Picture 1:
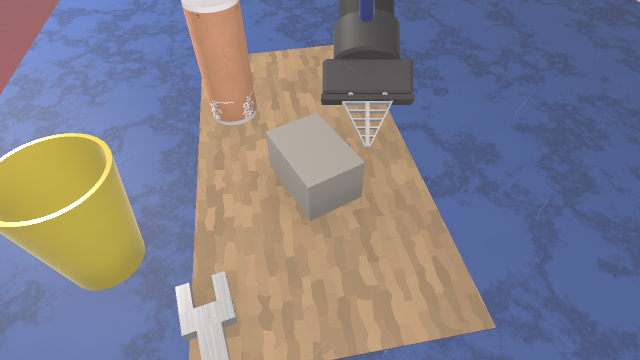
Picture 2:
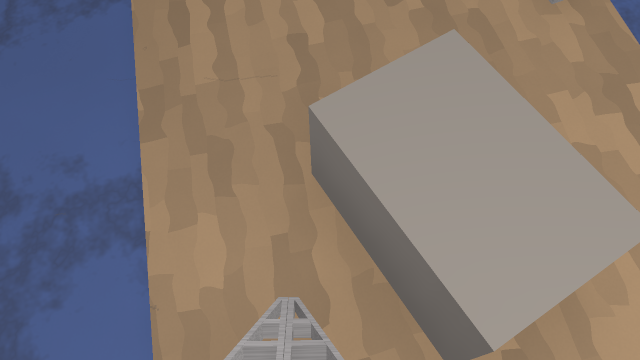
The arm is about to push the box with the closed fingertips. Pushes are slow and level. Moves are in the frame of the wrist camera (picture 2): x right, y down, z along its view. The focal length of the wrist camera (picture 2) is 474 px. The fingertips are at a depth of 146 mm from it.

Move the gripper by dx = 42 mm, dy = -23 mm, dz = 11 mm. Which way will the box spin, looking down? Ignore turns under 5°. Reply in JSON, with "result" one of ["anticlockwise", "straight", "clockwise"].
{"result": "straight"}

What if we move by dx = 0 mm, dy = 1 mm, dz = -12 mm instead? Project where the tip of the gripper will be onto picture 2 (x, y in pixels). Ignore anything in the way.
(285, 315)
